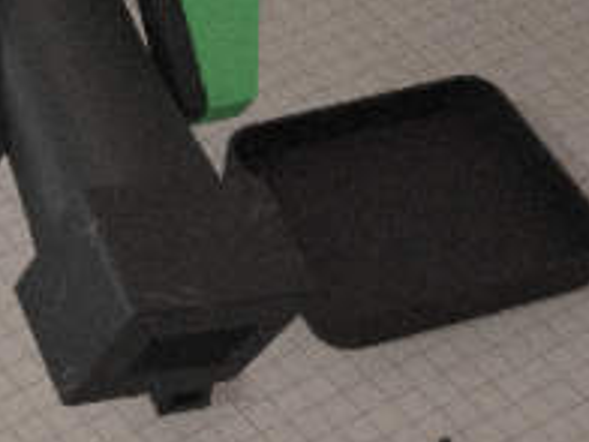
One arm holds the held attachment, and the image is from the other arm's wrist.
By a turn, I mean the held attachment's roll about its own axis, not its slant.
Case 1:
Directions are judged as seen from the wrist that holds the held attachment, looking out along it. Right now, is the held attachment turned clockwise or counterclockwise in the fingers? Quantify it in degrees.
counterclockwise, 18°
